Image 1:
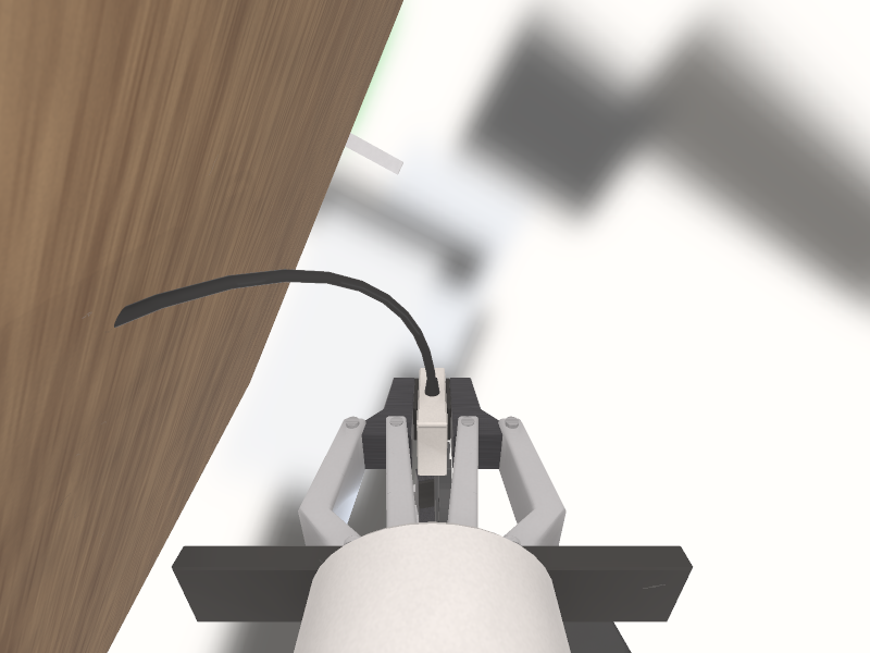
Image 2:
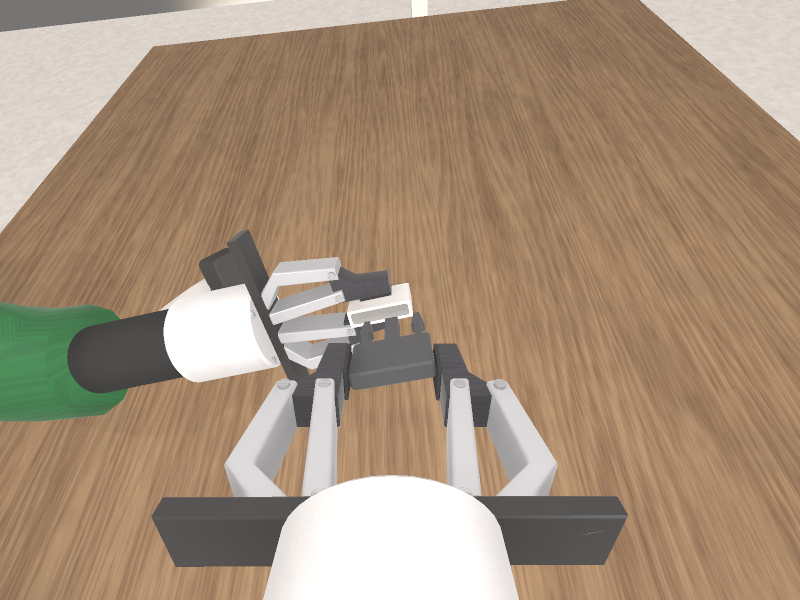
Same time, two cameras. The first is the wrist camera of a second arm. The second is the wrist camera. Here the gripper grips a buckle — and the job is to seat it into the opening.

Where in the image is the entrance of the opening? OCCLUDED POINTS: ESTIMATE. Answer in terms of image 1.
[432, 440]
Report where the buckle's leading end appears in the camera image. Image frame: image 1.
[445, 463]
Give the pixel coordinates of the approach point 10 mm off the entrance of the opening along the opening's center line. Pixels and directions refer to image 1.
[432, 458]
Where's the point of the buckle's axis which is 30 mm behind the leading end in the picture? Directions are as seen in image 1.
[444, 509]
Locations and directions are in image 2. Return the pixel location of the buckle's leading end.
[392, 321]
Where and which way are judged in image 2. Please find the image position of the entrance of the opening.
[380, 314]
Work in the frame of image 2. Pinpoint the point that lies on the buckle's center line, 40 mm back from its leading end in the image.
[392, 369]
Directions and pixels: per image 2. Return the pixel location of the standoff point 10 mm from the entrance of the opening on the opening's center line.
[379, 323]
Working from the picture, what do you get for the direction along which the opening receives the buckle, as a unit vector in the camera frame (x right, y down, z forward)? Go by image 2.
[-0.01, -0.46, 0.89]
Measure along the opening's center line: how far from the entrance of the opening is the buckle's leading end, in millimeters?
21.7 mm
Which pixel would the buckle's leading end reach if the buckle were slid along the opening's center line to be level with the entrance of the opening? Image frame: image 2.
[392, 302]
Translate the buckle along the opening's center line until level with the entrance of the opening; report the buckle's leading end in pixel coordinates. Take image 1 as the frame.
[445, 426]
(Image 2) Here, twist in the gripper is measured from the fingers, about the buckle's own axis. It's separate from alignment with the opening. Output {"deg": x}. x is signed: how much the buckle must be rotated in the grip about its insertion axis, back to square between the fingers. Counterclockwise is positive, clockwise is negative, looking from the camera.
{"deg": -12}
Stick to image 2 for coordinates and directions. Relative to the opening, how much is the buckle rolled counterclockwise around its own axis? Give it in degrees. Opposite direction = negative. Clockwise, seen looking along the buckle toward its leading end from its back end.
-1
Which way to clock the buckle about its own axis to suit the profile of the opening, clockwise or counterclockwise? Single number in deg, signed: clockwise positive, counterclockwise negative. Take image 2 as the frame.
-1
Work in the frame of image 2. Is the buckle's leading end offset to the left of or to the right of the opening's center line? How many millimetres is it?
right, 7.1 mm
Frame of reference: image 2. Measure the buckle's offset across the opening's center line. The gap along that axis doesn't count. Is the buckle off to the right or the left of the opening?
It's off to the right.
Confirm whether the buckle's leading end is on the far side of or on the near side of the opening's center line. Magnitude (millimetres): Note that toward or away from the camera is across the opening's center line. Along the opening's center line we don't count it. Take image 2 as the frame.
near side, 8.1 mm
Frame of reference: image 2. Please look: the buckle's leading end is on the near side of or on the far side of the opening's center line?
near side
